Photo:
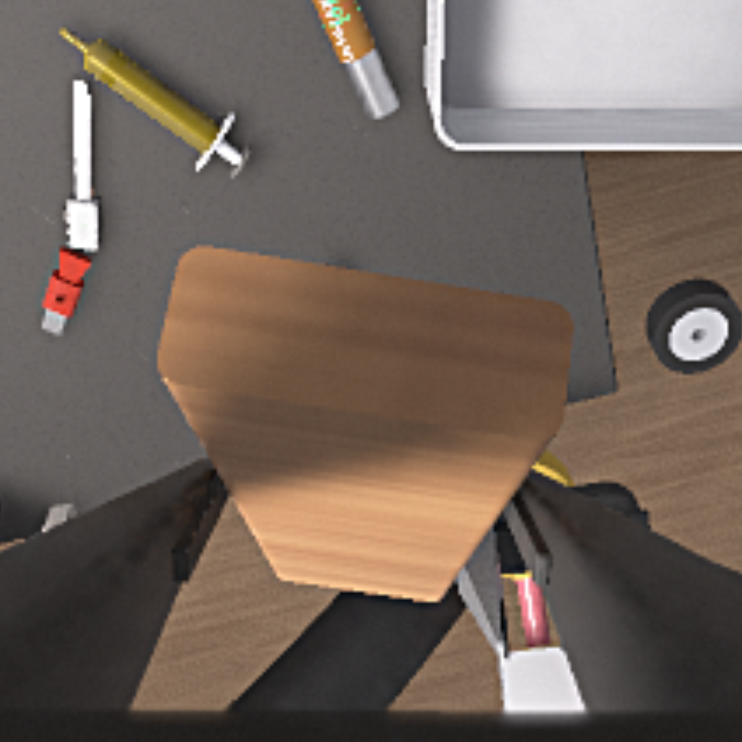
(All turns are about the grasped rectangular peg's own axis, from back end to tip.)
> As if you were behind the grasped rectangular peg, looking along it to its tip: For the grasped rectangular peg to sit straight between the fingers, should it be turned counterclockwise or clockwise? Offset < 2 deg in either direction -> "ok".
Counterclockwise
